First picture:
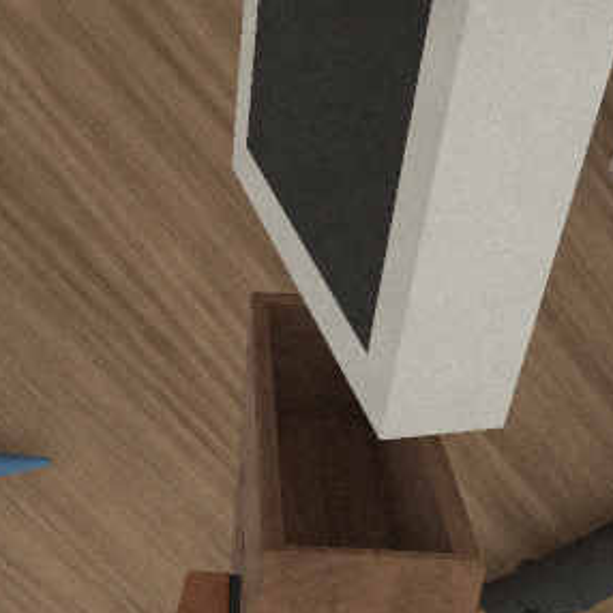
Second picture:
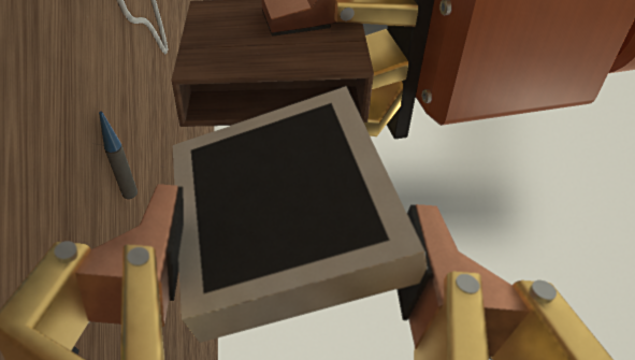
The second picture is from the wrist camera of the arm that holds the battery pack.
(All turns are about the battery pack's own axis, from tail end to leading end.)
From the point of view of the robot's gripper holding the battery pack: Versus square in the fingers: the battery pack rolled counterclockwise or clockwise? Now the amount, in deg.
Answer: counterclockwise, 22 deg
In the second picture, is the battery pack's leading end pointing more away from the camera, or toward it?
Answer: away
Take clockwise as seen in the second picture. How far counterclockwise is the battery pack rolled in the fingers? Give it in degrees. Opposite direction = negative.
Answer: 22
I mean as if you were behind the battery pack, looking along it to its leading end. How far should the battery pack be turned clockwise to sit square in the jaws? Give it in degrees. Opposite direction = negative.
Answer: 22
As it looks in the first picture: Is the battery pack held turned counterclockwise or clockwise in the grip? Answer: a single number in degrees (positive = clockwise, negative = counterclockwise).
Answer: -22
